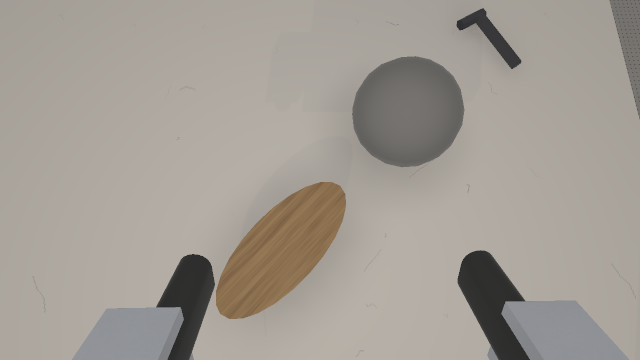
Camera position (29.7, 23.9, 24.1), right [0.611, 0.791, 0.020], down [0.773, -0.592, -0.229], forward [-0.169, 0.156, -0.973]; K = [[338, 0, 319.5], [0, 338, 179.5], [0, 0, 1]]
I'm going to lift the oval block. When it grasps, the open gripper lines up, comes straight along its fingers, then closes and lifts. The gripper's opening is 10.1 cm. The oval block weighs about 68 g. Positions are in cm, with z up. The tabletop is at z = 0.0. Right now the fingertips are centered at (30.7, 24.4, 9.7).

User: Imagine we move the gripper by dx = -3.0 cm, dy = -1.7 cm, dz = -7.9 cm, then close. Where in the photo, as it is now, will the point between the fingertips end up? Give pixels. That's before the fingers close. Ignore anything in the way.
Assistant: (278, 246)

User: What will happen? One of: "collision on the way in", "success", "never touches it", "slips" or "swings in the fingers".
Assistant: success

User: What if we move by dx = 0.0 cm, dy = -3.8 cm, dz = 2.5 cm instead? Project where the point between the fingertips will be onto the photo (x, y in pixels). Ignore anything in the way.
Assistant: (251, 347)

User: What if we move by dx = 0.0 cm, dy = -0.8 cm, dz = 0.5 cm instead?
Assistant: (322, 284)

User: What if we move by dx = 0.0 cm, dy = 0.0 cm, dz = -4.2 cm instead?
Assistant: (331, 268)

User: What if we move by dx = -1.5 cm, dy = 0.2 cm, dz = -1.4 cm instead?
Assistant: (318, 241)
